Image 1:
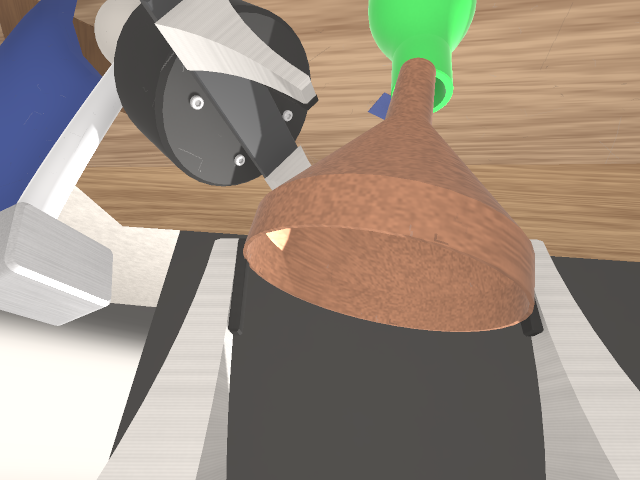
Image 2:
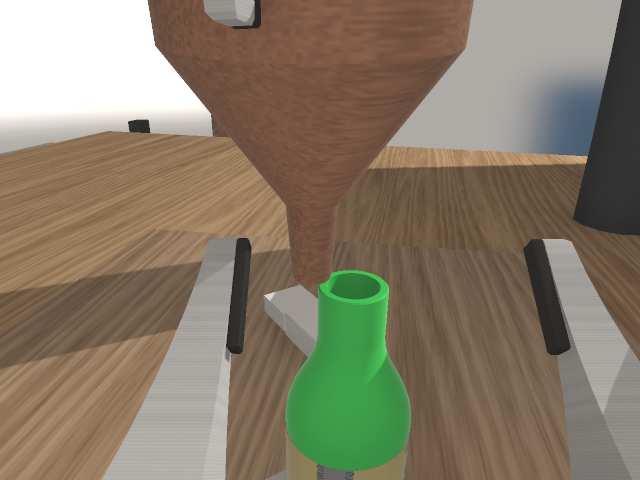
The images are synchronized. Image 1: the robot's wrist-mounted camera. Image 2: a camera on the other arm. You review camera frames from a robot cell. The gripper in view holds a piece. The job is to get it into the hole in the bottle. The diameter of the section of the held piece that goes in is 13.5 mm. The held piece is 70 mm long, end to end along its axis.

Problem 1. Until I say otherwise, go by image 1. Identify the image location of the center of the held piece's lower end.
(417, 73)
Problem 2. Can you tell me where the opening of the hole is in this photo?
(421, 94)
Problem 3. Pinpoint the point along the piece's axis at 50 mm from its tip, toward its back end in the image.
(390, 214)
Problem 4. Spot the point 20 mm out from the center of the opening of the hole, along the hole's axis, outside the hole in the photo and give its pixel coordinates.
(421, 140)
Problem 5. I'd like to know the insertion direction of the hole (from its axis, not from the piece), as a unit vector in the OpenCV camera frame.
[0.11, -0.89, 0.43]
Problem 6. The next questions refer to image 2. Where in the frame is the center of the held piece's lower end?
(311, 274)
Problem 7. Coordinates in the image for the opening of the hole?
(353, 285)
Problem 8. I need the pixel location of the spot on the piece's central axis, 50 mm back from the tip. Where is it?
(311, 90)
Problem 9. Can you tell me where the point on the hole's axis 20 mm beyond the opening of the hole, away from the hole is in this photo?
(356, 219)
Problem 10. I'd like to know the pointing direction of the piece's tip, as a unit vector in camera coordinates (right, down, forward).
[-0.01, 0.86, 0.51]
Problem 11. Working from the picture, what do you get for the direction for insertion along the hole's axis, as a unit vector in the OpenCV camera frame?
[-0.01, 0.92, 0.39]
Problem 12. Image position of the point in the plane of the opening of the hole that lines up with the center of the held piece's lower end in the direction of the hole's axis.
(311, 285)
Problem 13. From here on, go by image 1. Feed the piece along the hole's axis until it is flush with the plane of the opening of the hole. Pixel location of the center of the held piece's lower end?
(417, 64)
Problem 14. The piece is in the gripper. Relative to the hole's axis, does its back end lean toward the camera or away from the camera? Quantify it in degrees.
0°
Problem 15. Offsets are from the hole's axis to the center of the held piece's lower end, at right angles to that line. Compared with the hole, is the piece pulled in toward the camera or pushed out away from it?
Pulled in
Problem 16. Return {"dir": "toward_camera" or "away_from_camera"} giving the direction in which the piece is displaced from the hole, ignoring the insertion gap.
{"dir": "toward_camera"}
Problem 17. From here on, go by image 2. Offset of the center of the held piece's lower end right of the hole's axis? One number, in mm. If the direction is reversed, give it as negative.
-11.9
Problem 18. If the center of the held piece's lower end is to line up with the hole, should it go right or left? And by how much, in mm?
Right, 11.9 mm
